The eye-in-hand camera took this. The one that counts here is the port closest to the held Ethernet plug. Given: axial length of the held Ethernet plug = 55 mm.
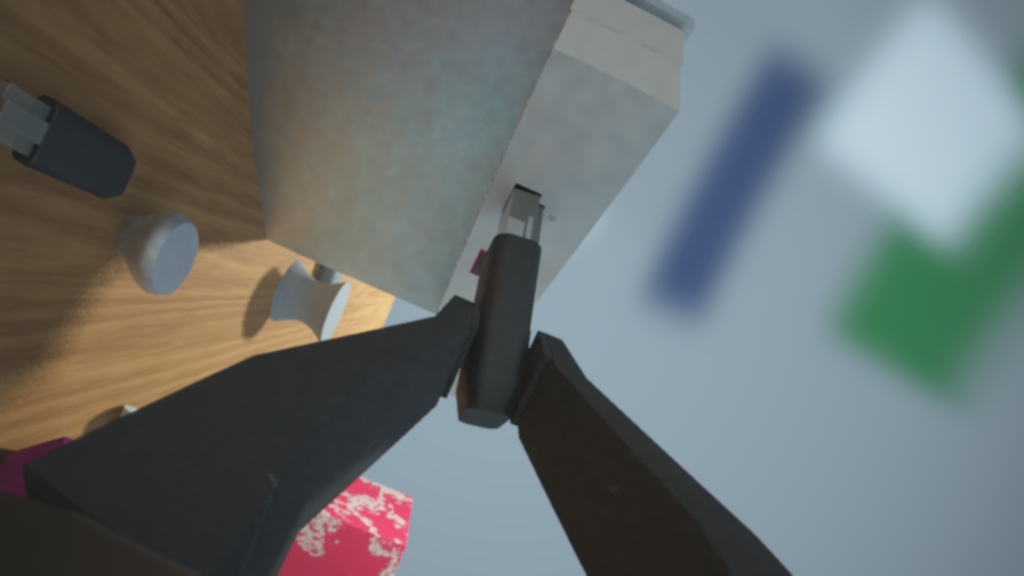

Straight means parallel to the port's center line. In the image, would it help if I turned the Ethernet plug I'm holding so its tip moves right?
Yes

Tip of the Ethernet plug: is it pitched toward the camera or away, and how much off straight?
Toward, 2°
